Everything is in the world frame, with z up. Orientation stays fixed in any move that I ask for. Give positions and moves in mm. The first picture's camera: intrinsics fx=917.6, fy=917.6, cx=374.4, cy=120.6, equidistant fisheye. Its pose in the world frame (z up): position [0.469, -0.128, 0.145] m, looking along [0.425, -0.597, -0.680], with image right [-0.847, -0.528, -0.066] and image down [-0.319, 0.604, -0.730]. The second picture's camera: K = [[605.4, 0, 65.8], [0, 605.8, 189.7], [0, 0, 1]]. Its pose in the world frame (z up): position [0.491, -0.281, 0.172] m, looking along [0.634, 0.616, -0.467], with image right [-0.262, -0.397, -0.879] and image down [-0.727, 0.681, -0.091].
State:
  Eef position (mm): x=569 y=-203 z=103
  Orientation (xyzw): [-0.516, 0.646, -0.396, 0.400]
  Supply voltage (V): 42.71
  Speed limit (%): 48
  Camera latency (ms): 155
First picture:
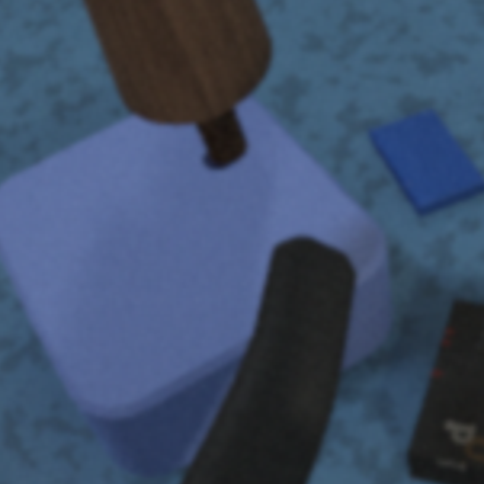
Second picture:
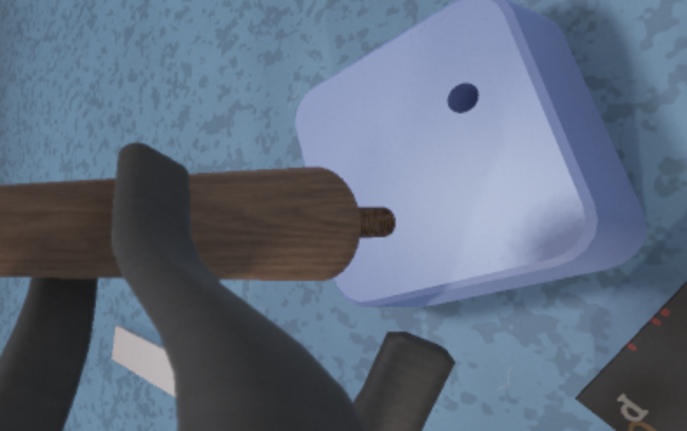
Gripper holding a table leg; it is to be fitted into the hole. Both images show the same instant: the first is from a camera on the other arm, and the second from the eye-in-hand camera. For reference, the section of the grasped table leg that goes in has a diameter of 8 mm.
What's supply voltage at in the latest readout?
42.71 V

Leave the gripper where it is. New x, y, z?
x=569 y=-203 z=103
